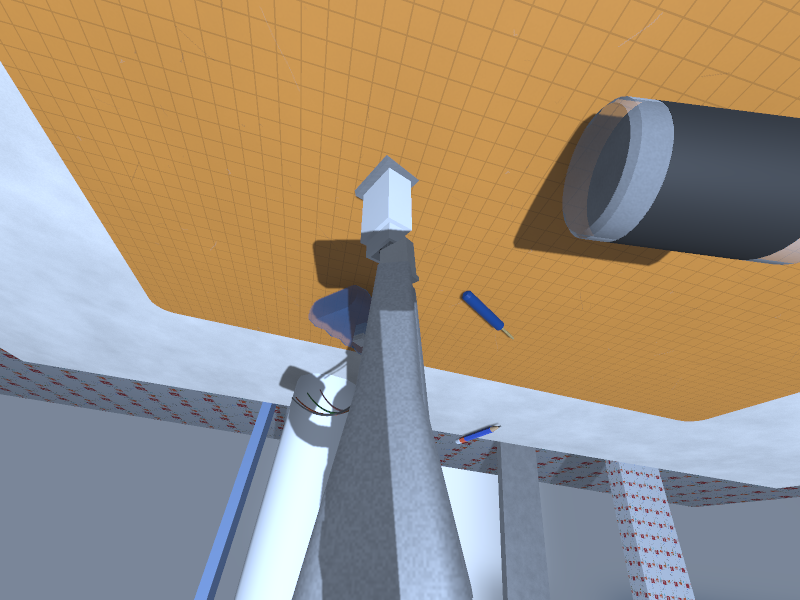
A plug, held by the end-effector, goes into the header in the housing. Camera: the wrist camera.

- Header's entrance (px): [385, 251]
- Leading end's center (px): [396, 246]
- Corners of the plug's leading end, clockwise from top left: [379, 250], [405, 236], [413, 242], [387, 255]
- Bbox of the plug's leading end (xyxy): [379, 236, 413, 255]
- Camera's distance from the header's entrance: 14.9 cm
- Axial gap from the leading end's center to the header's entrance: 2 mm
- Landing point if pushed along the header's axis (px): [396, 241]
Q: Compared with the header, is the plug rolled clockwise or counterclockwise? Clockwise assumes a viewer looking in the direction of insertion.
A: Clockwise
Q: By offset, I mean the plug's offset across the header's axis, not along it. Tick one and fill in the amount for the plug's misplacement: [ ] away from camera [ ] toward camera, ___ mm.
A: Toward camera, 7 mm
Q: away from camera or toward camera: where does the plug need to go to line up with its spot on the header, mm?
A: away from camera, 7 mm
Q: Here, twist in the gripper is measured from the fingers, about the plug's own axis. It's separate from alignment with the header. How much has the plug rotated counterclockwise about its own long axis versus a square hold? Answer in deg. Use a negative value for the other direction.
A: 29
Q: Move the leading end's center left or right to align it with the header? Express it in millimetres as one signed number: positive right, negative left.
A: -4
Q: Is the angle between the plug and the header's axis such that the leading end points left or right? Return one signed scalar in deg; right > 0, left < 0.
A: -3
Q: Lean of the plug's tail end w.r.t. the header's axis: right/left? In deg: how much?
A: Right, 3°
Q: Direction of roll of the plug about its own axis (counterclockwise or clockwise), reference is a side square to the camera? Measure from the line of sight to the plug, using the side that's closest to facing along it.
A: Counterclockwise
